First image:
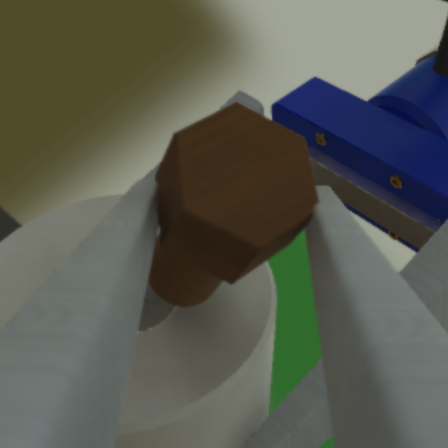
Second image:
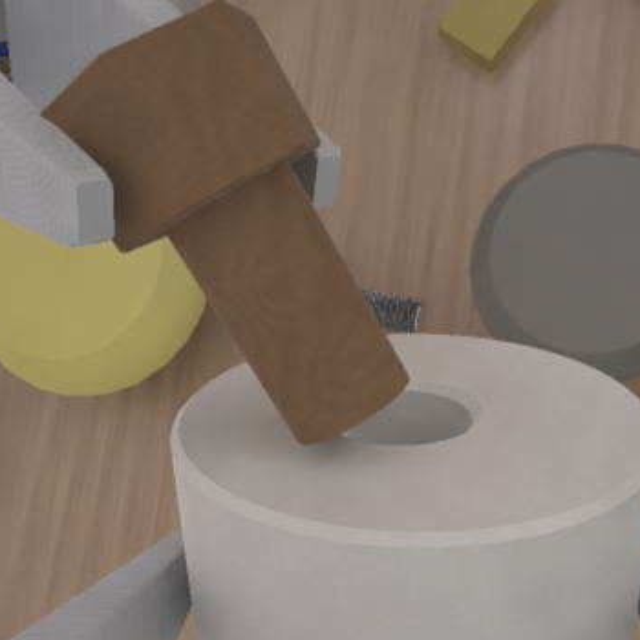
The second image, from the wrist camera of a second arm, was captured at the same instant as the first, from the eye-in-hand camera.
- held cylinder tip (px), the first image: [183, 268]
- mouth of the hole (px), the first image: [130, 291]
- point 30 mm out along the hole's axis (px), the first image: [124, 200]
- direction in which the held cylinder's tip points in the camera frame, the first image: [-0.30, 0.57, 0.76]
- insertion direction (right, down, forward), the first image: [-0.03, 0.88, 0.46]
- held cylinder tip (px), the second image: [353, 408]
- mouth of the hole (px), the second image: [400, 409]
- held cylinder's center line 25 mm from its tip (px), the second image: [268, 265]
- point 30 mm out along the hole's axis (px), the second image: [401, 234]
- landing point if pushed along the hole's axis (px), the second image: [354, 440]
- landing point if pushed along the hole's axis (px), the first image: [183, 284]

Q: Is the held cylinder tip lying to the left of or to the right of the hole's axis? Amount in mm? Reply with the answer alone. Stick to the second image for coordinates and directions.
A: 8 mm left

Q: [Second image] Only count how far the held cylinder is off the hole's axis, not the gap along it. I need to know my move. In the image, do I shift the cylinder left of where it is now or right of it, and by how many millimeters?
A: Right of it, 8 mm

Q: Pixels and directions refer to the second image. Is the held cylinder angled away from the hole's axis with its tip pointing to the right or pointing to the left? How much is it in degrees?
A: 29° right

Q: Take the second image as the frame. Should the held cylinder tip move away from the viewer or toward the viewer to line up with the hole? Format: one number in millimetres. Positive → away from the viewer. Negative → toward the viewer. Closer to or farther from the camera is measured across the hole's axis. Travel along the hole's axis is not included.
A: 12

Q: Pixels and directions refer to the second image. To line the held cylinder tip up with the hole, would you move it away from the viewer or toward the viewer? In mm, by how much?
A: 12 mm away

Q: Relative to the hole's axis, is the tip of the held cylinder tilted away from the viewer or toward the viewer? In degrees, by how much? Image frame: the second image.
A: 7° toward

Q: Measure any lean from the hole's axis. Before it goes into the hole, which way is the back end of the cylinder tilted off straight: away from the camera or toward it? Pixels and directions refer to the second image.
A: The back end is tilted 7° away from the camera.
